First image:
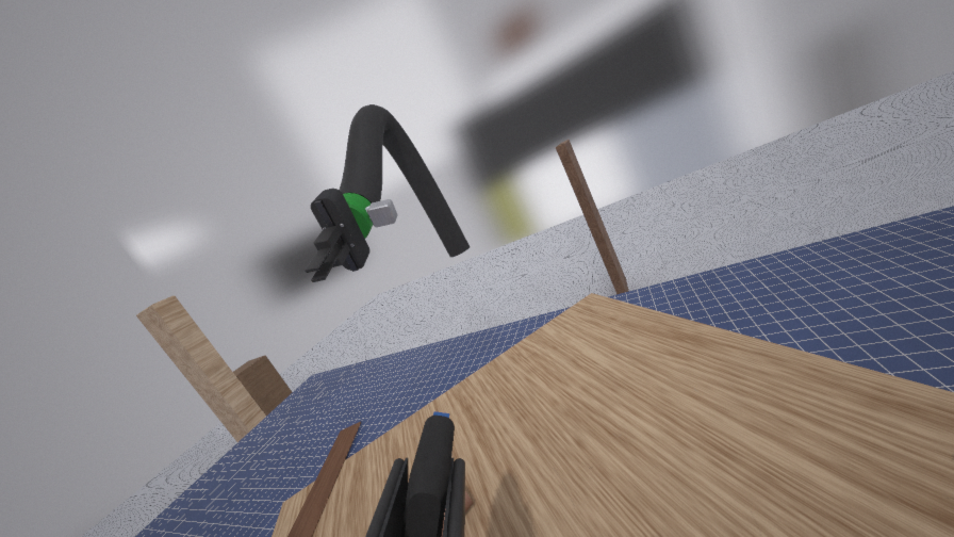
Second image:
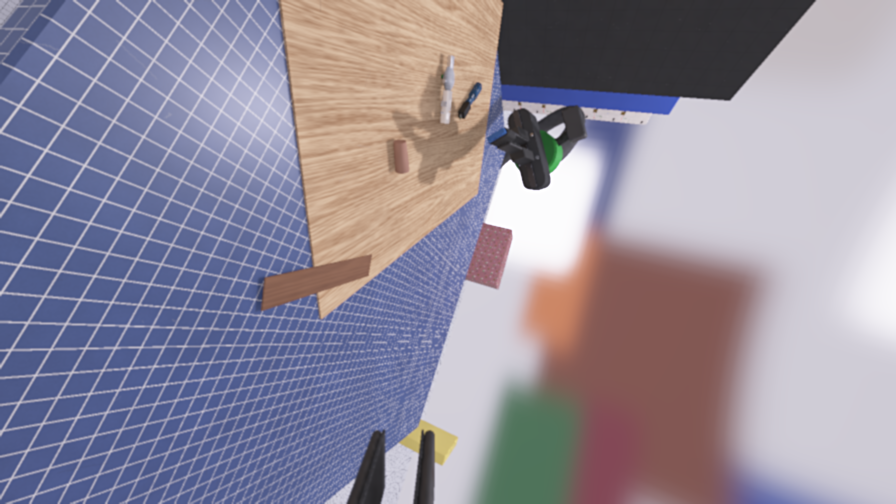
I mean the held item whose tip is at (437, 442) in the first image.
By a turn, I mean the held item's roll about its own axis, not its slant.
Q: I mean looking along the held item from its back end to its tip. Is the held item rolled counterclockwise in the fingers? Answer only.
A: no

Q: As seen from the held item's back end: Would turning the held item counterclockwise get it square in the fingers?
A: yes

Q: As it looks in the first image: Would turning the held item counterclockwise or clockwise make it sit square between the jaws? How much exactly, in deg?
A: 7.8 degrees counterclockwise

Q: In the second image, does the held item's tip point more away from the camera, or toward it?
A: toward
